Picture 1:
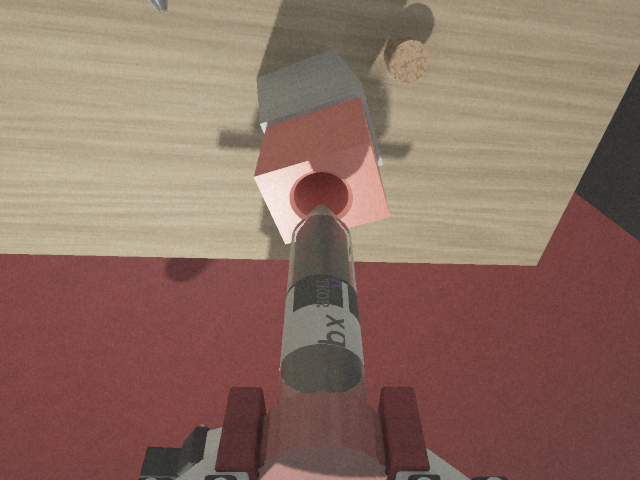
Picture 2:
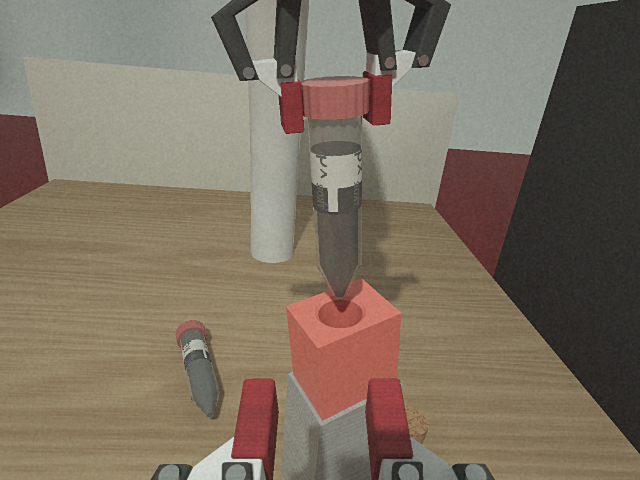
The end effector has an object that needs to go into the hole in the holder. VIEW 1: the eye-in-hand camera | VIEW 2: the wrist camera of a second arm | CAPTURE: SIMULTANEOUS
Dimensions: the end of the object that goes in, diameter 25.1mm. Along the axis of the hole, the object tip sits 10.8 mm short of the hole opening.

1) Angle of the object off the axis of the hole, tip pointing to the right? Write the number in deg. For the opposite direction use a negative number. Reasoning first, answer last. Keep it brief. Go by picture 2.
Tip at (339, 295)
50 mm back along its center line: (337, 219)
If it were straight, that would be at (337, 219)
The difference has a component of 0.1 px to the left
At about 1.91 px/mm, that's 0.1 / 1.91 = 0.1 mm
Its rear end leans asin(0.1 / 50) = 0° that way
Final answer: 0
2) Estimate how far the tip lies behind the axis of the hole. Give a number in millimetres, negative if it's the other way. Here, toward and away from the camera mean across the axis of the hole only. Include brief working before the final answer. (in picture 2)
Picture 2: tip at (339, 295), hole at (340, 310)
Picture 1: tip at (321, 210), hole at (321, 198)
Let g be the gap along the axis, d the offset away from picture 2's camera, and s the offset to the right in picture 2
s ≈ -0.1 mm
In picture 2 it looks 8.7 mm out along the axis: 0.77 g + 0.63 d = 8.7
In picture 1 it looks 5.3 mm out along the axis: 0.52 g - 0.83 d + 0.18 s = 5.3
Solving: g = 10.9 mm, d = 0.4 mm
Final answer: 0.4
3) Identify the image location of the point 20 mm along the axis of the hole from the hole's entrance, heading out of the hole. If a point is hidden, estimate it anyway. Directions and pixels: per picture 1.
(321, 222)
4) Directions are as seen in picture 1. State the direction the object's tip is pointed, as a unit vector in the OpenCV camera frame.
[0.00, -0.60, 0.80]
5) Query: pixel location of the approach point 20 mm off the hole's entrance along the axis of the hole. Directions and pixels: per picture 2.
(339, 283)
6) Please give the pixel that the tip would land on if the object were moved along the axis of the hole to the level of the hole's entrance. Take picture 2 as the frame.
(340, 310)
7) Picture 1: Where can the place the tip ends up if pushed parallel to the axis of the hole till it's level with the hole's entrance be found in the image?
(321, 198)
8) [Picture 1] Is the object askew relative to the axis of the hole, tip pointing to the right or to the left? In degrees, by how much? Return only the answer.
0 degrees
